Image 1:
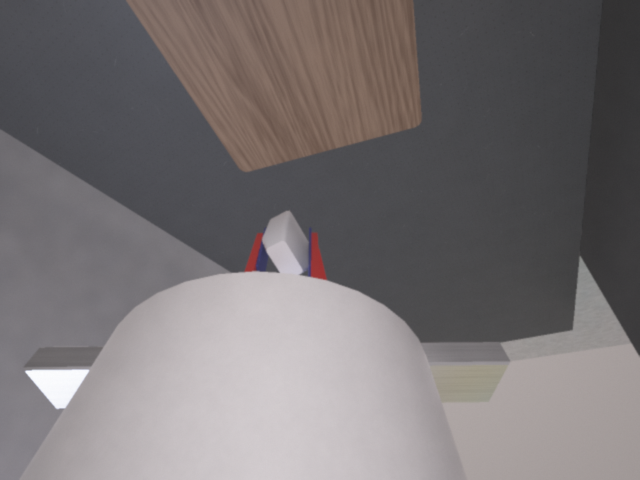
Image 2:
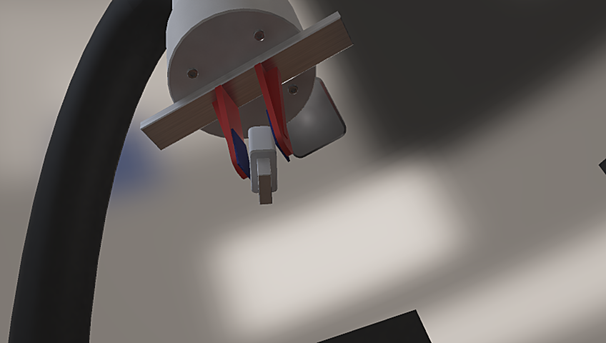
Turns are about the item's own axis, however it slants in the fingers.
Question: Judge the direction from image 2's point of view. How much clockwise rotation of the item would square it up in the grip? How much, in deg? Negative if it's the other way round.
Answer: -28

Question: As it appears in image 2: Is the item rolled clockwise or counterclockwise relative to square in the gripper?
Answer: clockwise
